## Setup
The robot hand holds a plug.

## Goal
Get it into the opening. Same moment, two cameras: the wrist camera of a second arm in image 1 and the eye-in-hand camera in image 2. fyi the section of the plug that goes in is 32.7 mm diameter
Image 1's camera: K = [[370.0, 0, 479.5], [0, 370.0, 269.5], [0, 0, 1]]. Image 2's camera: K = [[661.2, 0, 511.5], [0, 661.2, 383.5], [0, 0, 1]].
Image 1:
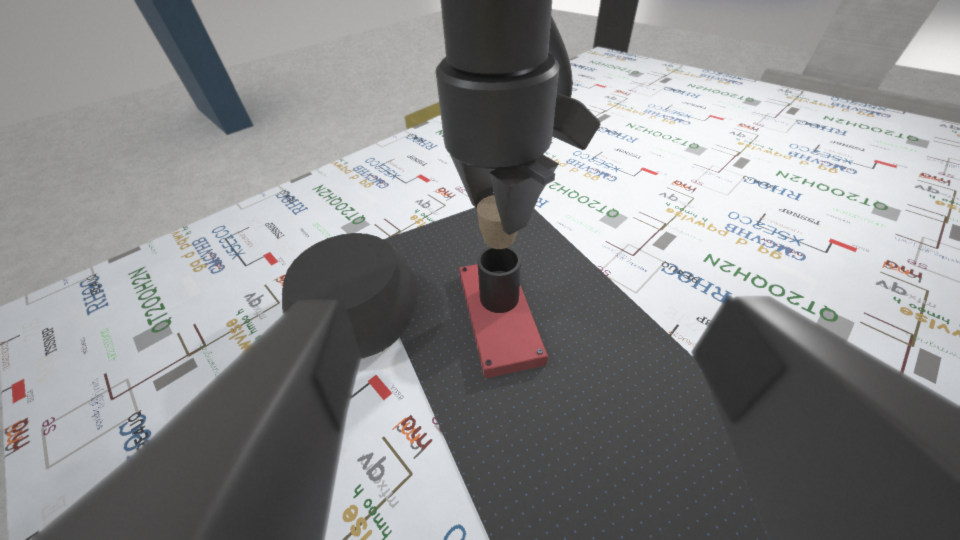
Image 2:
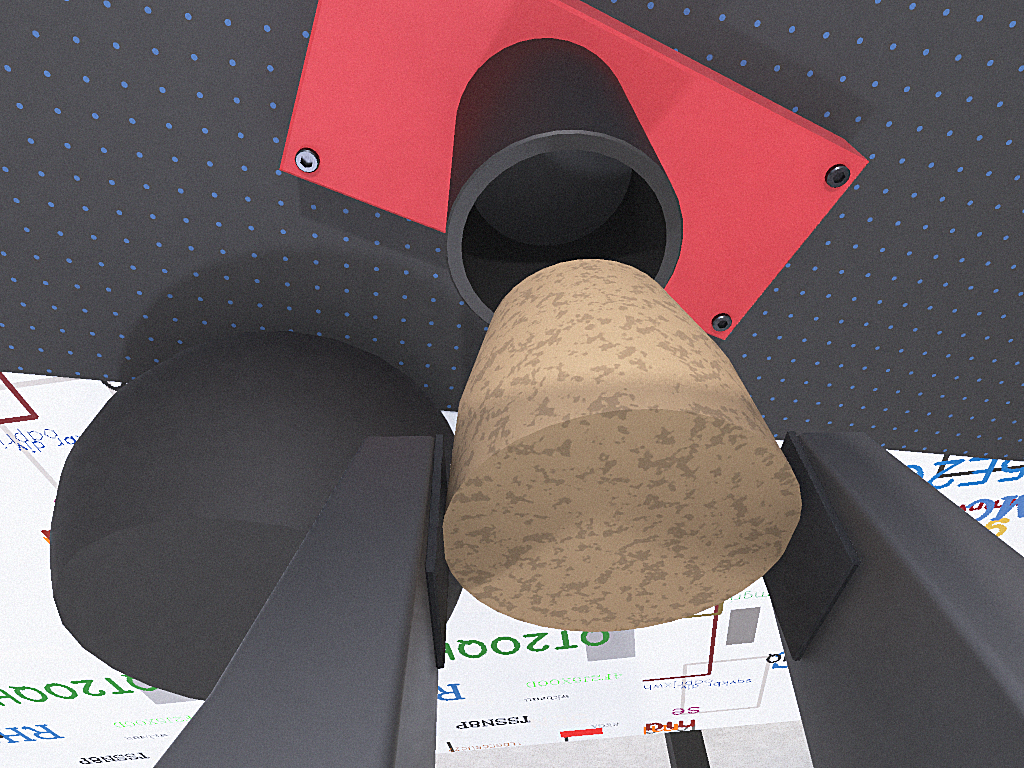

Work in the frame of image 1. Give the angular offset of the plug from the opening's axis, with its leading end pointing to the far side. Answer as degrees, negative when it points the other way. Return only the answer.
0

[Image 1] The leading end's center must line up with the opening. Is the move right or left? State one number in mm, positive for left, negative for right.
0.1

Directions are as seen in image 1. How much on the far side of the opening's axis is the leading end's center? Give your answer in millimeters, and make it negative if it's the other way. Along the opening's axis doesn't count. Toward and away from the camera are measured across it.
-0.1
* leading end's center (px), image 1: (499, 238)
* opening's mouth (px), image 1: (499, 259)
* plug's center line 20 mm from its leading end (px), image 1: (499, 219)
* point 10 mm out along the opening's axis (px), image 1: (499, 251)
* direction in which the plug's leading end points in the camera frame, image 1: [0.04, 0.69, 0.72]
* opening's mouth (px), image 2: (563, 250)
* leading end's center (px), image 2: (582, 342)
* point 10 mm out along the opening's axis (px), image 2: (570, 283)
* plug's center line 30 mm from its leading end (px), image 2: (616, 523)
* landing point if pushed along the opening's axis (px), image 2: (564, 250)
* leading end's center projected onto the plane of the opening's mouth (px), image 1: (499, 259)

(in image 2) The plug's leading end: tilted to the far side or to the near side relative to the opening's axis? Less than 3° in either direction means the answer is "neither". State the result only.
neither

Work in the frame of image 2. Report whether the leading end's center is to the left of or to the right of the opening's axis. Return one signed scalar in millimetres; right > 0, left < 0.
0.2
